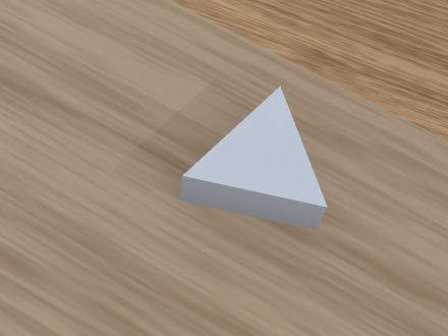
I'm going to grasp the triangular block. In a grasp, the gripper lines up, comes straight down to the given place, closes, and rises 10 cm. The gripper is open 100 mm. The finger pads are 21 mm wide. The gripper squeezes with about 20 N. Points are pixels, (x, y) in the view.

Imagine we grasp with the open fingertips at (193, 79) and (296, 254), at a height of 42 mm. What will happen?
The fingers miss it, and close on air.
